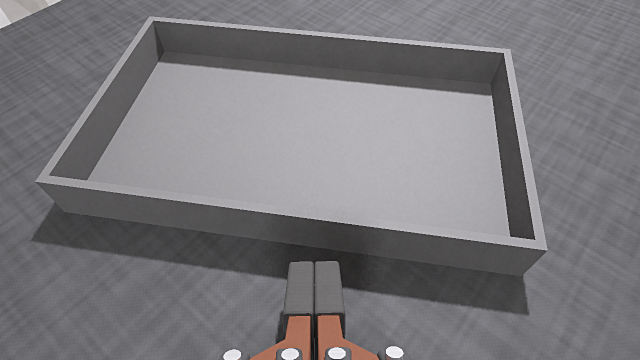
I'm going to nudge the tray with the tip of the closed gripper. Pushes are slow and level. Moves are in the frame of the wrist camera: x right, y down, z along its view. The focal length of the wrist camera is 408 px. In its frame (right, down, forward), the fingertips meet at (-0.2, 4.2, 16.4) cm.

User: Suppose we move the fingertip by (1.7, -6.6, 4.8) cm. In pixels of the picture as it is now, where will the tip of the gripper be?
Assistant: (349, 132)

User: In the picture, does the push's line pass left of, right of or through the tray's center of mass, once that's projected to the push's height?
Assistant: Right of it

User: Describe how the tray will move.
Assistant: It slides, and turns counterclockwise by about 20° (seen from above).
